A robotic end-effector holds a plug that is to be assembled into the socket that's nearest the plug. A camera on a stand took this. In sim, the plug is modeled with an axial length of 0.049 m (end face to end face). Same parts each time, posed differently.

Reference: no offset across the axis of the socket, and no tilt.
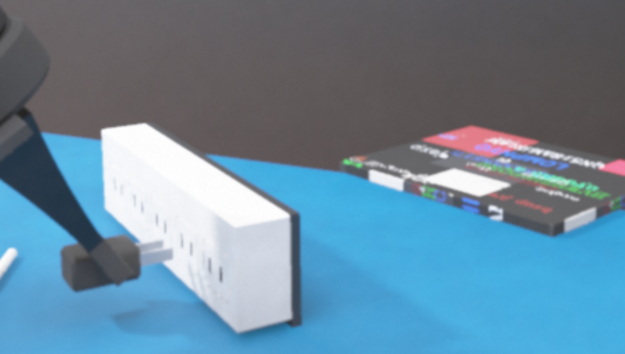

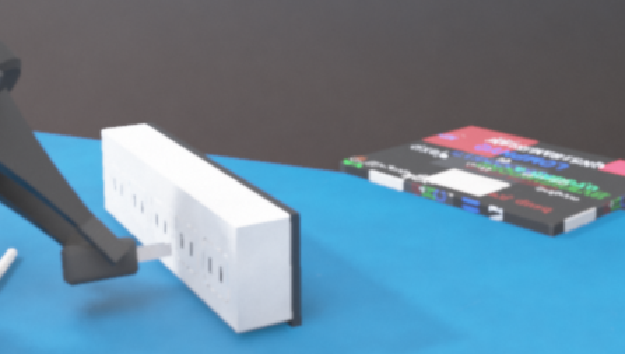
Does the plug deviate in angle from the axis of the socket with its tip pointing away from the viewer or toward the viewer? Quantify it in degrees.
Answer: 5.1 deg toward
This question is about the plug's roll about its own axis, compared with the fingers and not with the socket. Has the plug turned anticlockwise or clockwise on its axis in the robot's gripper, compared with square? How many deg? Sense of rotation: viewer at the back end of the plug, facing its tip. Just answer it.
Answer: 16.0 deg clockwise
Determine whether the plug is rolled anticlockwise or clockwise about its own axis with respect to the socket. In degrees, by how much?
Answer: 16.9 deg anticlockwise
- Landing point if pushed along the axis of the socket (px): [186, 245]
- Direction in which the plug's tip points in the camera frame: [0.90, -0.08, 0.43]
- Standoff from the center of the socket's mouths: 9.3 mm

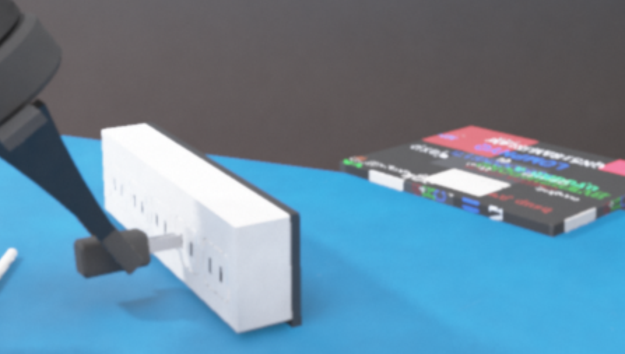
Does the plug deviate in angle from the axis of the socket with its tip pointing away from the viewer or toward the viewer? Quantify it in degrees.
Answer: 4.9 deg toward
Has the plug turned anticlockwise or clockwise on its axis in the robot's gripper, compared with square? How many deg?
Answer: 10.9 deg anticlockwise
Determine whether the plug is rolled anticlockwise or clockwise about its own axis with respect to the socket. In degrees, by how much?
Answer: 12.5 deg anticlockwise
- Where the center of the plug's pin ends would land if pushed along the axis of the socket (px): [180, 238]
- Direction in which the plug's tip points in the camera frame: [0.89, -0.11, 0.44]
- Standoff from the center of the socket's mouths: 1.0 mm

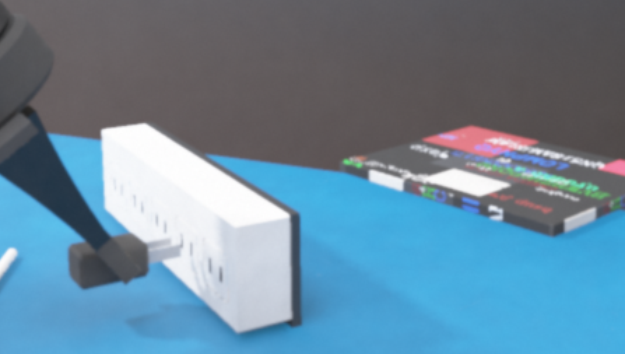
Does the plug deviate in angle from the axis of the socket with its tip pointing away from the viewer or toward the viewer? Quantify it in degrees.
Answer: 0.0 deg
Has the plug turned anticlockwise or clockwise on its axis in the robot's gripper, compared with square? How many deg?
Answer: 2.9 deg anticlockwise
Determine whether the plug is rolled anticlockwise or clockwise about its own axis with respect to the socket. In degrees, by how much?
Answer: 2.9 deg anticlockwise
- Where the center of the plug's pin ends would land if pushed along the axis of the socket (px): [190, 243]
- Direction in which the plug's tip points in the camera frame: [0.86, -0.08, 0.51]
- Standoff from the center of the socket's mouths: 7.4 mm

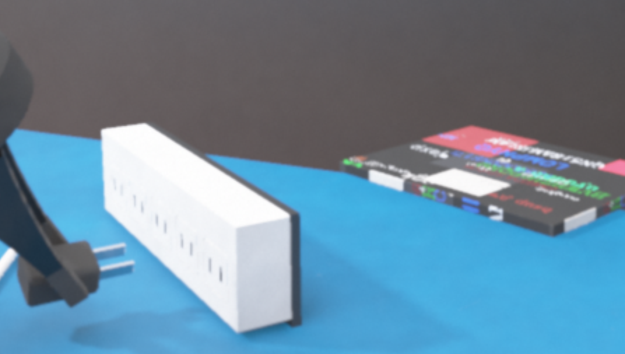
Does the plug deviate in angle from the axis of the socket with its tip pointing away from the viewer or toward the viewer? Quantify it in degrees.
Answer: 0.8 deg away
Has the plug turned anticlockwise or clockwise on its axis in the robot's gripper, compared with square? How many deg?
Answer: 3.9 deg clockwise
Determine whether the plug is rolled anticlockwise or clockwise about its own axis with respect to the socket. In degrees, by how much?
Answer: 22.1 deg clockwise
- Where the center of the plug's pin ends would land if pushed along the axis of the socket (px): [187, 246]
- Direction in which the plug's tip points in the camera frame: [0.85, -0.09, 0.52]
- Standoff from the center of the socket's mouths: 29.7 mm

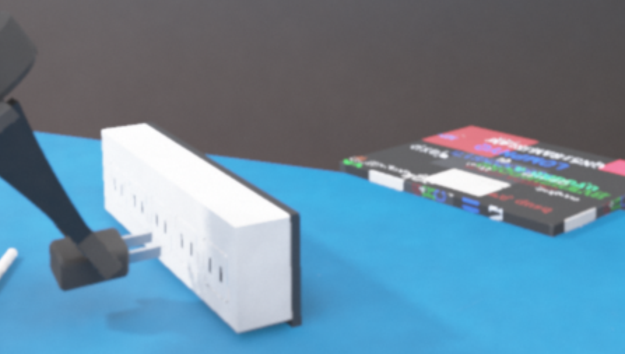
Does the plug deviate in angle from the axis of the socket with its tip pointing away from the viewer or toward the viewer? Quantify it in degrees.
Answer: 0.6 deg toward
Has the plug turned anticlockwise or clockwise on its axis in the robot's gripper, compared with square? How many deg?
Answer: 18.3 deg clockwise
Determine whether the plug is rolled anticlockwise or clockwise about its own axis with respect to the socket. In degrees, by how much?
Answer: 14.5 deg clockwise
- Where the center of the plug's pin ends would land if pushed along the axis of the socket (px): [183, 237]
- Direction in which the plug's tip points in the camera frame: [0.85, -0.11, 0.51]
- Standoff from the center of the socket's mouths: 13.6 mm

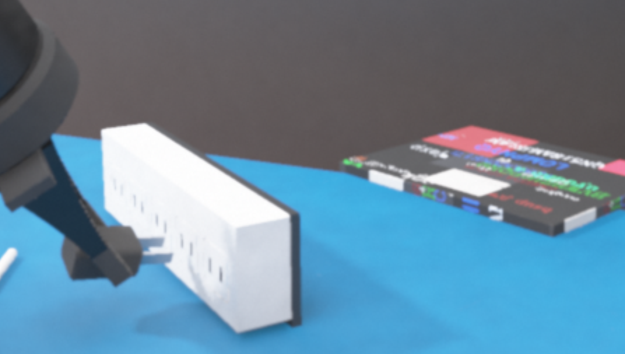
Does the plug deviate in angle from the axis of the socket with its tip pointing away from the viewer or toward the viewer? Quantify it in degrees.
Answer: 4.8 deg away
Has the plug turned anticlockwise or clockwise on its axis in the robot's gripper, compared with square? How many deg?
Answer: 0.0 deg
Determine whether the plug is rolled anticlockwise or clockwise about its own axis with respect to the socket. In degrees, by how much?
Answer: 18.8 deg clockwise
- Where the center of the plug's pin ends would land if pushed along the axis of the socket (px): [186, 245]
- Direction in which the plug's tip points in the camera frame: [0.83, 0.07, 0.55]
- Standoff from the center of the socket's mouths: 9.3 mm

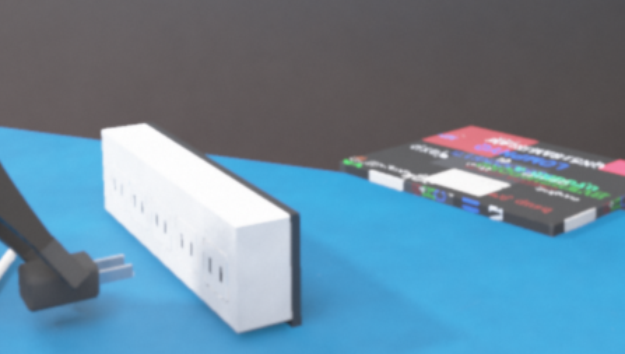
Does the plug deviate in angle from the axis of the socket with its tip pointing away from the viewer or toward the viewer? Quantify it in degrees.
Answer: 0.0 deg
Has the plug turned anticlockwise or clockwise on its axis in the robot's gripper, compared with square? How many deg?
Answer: 27.5 deg clockwise
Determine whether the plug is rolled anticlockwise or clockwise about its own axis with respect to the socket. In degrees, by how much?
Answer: 2.6 deg clockwise
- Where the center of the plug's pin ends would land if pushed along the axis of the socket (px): [184, 253]
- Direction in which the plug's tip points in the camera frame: [0.85, -0.09, 0.51]
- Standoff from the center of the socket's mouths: 28.7 mm
